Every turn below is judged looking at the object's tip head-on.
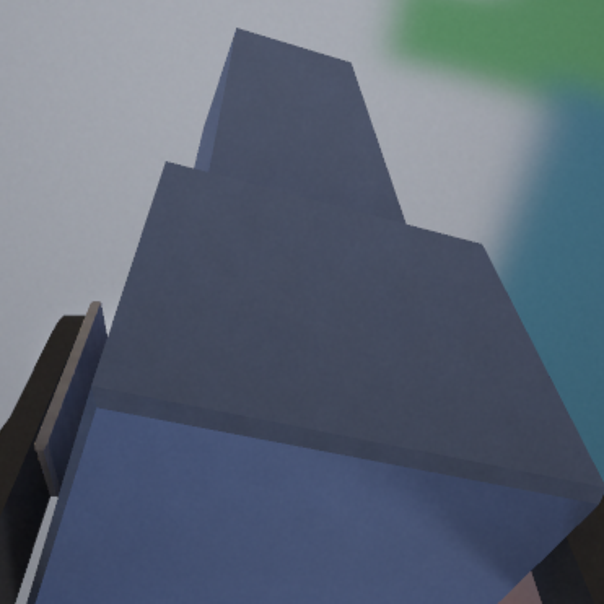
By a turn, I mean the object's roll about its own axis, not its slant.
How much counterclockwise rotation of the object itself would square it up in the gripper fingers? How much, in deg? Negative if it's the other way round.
-18.6
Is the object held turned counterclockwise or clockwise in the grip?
Counterclockwise
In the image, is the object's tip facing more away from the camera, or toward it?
Away
